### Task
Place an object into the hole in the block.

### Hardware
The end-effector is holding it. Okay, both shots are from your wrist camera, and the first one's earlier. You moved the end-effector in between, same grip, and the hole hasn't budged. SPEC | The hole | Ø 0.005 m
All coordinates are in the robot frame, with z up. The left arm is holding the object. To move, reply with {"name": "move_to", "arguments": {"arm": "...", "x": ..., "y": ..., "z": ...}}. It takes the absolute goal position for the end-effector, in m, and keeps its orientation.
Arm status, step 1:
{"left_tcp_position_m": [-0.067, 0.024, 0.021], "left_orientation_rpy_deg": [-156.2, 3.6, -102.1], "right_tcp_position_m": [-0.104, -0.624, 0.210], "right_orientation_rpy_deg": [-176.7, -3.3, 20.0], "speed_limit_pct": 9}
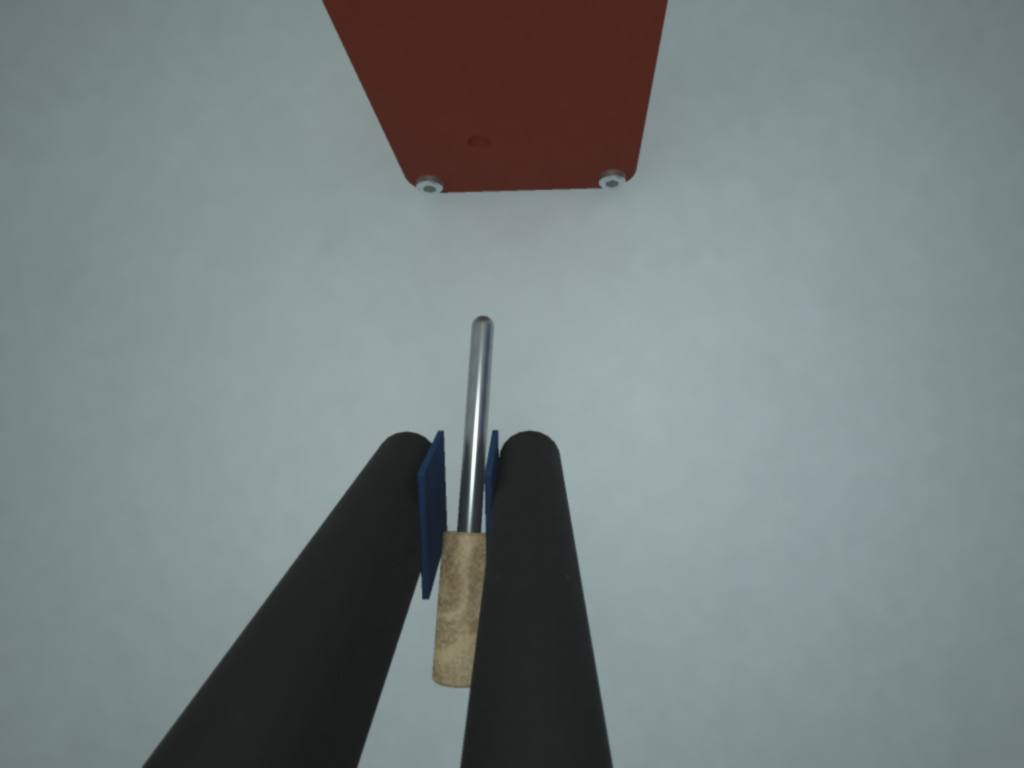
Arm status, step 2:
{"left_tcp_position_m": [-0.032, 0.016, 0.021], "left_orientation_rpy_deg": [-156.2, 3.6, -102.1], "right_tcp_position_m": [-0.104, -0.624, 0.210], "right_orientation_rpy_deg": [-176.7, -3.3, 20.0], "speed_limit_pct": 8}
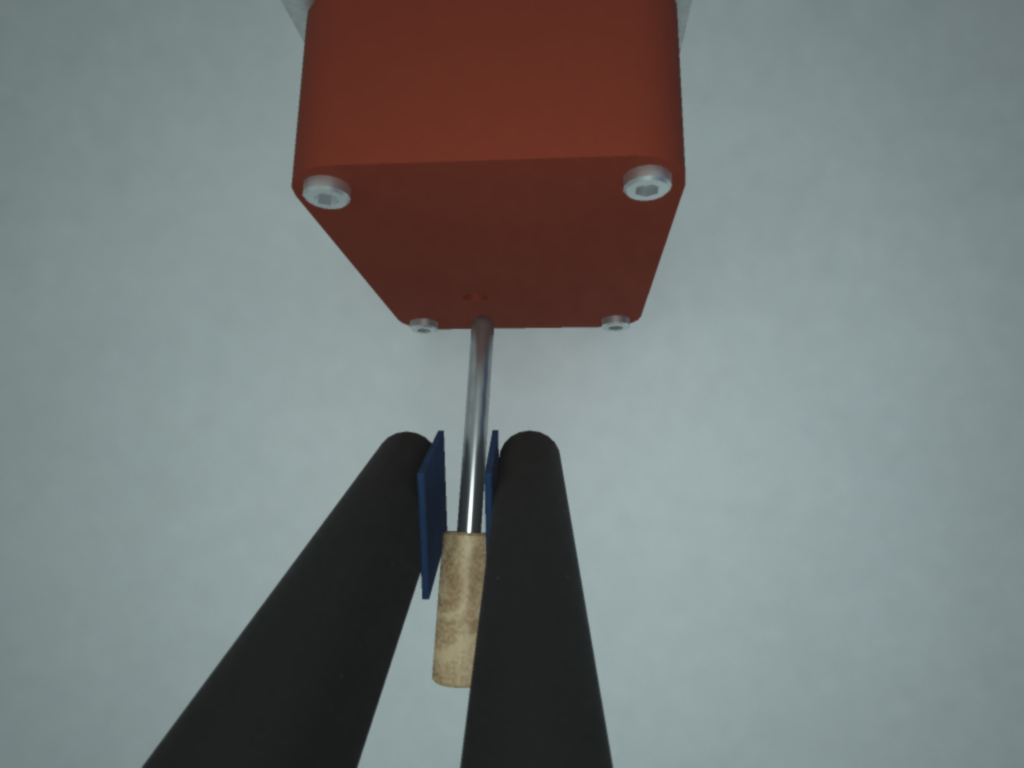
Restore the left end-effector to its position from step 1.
{"name": "move_to", "arguments": {"arm": "left", "x": -0.067, "y": 0.024, "z": 0.021}}
